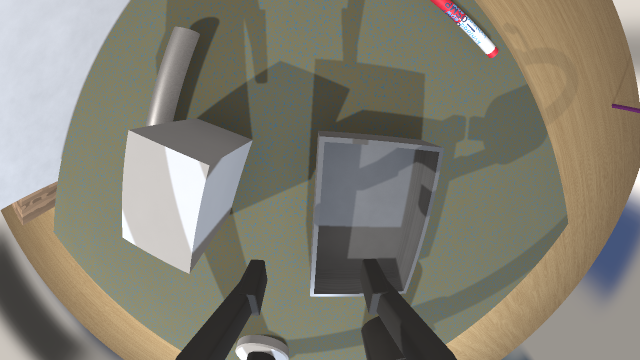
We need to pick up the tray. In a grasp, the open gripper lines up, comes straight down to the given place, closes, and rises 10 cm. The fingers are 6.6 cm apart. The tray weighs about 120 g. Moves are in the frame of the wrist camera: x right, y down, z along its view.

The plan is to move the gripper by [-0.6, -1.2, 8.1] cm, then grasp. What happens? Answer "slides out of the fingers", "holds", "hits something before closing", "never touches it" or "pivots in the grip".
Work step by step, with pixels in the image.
Open fingertips: [277, 230] and [342, 230]
Their height above the table: 1.3 cm
Way in: clear.
The fingers overlap it by 3.3 cm from their tips.
Width at the pads: 0.4 cm
Once gripped, the pads press on it head-on.
Weight: about 120 g
Center of mass: [366, 217], 5.4 cm horizontally from the middle of where it's gripped
The pads can hold that.
Answer: holds
